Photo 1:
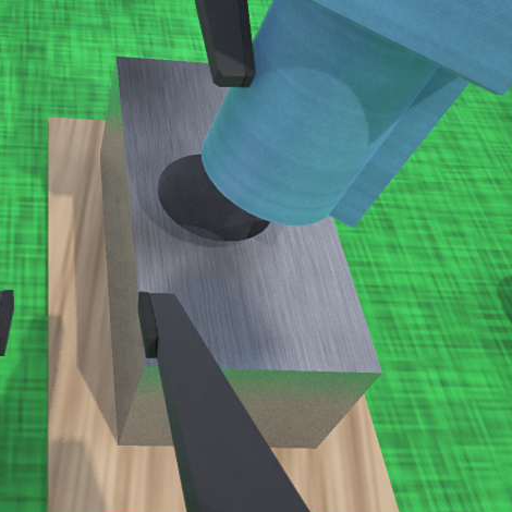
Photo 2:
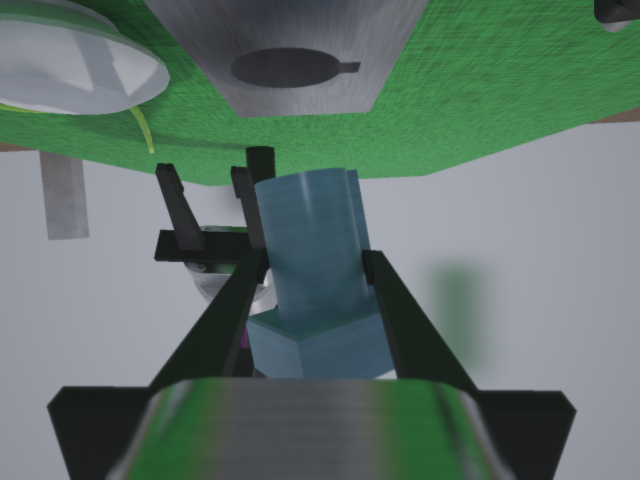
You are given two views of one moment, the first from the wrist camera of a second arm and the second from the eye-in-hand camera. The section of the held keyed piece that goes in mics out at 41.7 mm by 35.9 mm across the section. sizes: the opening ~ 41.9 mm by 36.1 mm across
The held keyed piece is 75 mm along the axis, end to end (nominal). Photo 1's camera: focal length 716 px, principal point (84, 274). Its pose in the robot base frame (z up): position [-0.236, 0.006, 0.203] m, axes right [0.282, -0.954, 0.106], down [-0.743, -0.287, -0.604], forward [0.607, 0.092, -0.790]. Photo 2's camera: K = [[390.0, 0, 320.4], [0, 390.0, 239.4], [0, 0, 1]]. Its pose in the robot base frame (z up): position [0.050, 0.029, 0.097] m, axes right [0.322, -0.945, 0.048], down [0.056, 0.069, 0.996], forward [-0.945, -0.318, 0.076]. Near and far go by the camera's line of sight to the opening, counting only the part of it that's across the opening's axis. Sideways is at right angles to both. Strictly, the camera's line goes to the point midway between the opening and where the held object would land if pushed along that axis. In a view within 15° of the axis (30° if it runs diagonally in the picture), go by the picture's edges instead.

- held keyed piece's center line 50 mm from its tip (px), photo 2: (323, 302)

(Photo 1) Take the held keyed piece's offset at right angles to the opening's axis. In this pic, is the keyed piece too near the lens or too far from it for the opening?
Too near

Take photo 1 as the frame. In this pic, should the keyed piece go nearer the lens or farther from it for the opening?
Farther
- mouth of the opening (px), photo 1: (216, 195)
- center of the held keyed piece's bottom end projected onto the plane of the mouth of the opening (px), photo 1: (234, 253)

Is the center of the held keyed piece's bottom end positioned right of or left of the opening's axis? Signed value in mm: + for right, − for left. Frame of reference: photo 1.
11

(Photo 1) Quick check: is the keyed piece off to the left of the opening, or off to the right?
It's off to the right.

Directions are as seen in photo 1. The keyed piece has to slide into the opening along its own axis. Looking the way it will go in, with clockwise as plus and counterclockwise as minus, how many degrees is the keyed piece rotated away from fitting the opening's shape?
+29°

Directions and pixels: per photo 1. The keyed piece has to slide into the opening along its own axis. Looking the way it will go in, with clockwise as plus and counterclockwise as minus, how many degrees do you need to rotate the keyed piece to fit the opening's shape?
-29°
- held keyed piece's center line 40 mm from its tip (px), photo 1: (354, 31)

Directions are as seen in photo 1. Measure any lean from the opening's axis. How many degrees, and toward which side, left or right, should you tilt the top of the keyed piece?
7 degrees, left

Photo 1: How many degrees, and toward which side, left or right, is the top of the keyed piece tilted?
7 degrees, right
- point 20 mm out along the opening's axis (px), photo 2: (289, 133)
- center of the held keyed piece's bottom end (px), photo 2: (300, 177)

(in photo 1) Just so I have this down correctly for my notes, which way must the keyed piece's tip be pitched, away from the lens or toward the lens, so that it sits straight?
Away

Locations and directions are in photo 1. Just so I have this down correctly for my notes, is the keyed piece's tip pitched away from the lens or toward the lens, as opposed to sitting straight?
Toward
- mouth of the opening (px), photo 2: (286, 70)
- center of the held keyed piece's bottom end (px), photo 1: (269, 170)
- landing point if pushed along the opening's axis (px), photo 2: (296, 91)
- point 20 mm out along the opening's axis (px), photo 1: (234, 146)
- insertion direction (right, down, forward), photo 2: [-0.05, -1.00, -0.08]

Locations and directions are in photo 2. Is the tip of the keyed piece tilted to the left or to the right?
The tip is tilted to the left.

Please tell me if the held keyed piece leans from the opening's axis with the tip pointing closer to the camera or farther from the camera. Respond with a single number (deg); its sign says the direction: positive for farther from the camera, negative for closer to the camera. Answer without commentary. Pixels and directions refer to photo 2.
1

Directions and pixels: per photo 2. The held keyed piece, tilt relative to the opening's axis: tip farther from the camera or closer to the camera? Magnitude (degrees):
farther, 1 degree
